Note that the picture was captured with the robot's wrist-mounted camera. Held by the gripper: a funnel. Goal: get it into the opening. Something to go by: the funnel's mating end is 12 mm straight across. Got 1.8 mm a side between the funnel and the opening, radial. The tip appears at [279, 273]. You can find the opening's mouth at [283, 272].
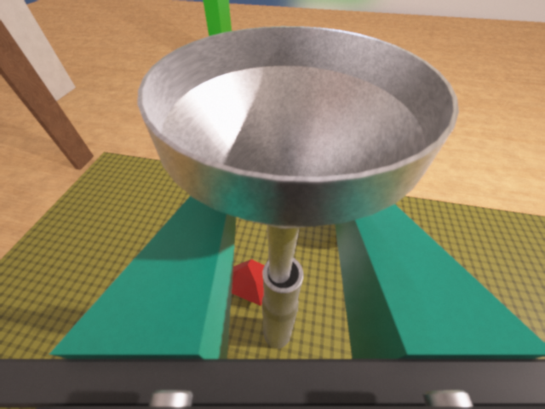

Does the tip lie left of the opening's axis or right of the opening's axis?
Left

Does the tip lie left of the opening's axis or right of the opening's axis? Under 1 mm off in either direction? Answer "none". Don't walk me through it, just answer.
Left
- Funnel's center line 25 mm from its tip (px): [281, 246]
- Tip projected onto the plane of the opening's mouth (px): [279, 273]
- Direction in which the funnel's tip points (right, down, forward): [0.00, 0.64, 0.77]
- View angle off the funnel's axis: 24.4°

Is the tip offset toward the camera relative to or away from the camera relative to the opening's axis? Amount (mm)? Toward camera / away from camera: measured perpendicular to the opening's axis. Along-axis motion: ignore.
1 mm toward

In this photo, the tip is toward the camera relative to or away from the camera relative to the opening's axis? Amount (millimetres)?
1 mm toward
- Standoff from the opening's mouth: 0 mm
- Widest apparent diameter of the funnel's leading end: 20 px
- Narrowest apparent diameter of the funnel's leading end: 19 px
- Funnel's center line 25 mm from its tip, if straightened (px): [281, 247]
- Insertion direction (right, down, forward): [0.00, 0.64, 0.77]
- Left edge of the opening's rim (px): [267, 270]
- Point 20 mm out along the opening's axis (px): [285, 252]
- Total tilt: 0.2°
